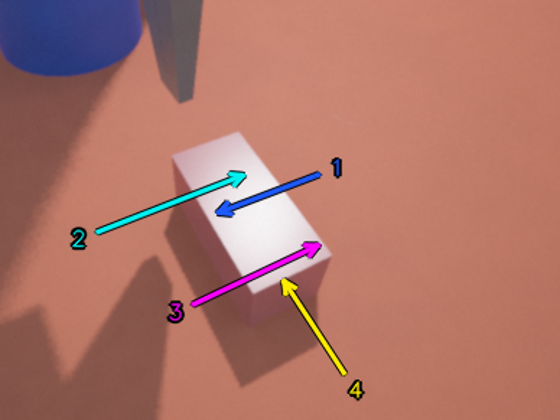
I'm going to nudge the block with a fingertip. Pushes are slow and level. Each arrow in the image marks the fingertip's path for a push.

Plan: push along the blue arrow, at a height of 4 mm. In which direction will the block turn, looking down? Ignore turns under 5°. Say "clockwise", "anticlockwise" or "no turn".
anticlockwise
